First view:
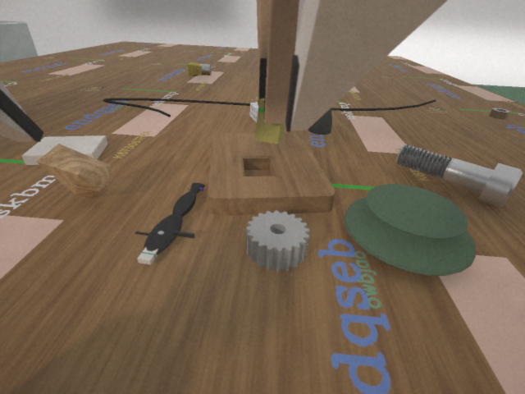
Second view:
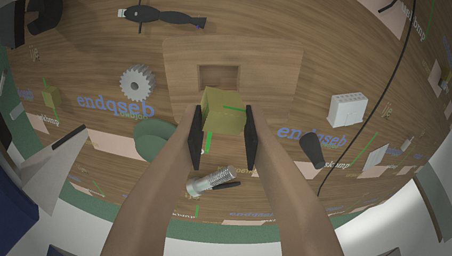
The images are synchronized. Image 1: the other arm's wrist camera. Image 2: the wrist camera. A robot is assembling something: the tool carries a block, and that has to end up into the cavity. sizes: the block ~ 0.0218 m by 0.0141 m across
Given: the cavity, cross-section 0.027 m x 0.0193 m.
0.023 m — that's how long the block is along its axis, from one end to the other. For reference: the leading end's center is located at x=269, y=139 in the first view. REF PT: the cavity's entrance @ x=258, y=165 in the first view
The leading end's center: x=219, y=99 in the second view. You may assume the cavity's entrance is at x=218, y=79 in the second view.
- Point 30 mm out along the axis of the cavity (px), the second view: x=216, y=100
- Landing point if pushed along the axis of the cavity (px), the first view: x=268, y=164
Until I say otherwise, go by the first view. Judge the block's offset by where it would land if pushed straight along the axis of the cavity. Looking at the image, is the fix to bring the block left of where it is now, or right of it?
The fix is to bring it left.
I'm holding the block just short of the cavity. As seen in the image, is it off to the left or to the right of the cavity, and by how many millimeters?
To the right, 6 mm
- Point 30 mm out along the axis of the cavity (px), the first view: x=260, y=120
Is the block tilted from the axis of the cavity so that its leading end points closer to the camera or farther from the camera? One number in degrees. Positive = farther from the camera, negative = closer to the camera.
-10
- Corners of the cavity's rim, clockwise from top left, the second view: x=198, y=66, x=238, y=66, x=237, y=91, x=200, y=91
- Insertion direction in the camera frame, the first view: [-0.04, 0.84, 0.55]
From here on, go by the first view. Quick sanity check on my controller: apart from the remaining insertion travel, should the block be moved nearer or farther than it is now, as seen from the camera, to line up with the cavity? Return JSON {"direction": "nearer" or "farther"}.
{"direction": "nearer"}
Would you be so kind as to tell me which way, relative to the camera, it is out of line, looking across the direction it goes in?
Away from the camera
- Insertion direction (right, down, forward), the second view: [0.00, -0.64, 0.77]
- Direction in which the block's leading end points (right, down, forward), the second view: [-0.16, -0.70, 0.69]
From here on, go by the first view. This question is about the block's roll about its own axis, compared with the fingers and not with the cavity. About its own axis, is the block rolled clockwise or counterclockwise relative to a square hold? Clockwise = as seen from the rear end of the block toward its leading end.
Clockwise
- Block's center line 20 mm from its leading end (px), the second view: x=224, y=120
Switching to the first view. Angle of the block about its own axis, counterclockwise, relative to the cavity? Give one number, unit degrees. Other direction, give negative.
-19
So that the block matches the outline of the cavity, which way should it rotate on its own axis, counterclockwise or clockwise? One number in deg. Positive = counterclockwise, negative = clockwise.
19
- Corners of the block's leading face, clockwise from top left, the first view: x=254, y=140, x=262, y=134, x=283, y=138, x=277, y=144
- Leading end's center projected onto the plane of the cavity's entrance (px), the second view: x=220, y=87
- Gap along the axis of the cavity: 17 mm
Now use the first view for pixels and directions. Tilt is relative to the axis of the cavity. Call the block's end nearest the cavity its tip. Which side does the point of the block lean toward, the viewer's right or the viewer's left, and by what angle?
The viewer's left, 4°
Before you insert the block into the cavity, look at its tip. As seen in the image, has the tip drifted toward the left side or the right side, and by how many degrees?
The left side, 4 degrees
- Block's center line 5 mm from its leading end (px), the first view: x=270, y=131
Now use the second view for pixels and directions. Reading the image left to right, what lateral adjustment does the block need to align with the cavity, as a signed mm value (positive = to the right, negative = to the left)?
-2 mm
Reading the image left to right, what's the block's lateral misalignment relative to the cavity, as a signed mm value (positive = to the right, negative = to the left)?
+2 mm
